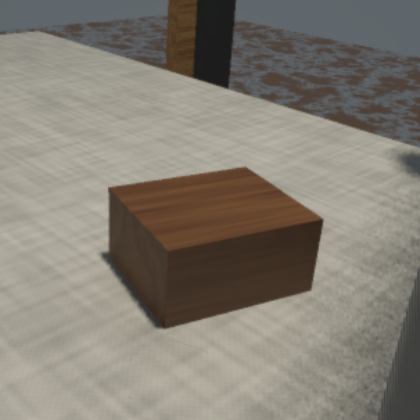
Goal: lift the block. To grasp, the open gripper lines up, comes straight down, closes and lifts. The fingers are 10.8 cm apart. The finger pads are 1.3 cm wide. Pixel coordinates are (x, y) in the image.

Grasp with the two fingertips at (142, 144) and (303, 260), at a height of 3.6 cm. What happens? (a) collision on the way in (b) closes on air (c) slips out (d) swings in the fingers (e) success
b
